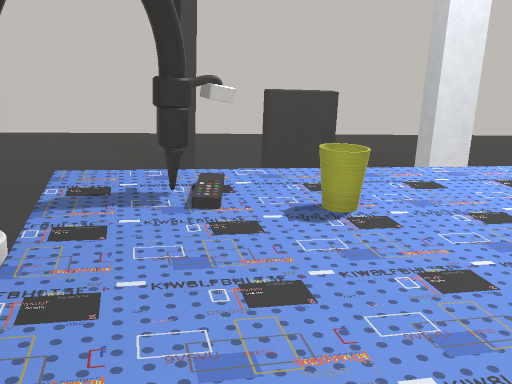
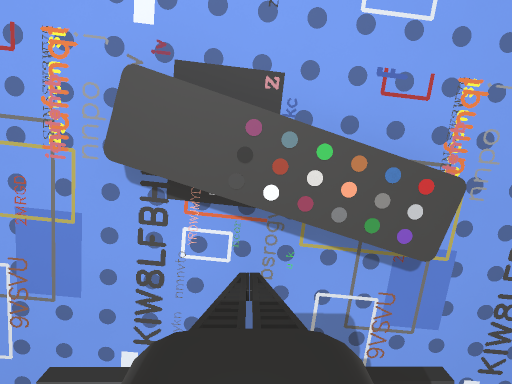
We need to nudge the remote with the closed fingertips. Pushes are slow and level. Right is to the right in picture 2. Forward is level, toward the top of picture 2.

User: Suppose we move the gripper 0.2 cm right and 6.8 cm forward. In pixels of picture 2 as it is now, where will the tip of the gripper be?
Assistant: [253, 139]

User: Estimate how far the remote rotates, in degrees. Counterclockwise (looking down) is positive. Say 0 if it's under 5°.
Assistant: -23
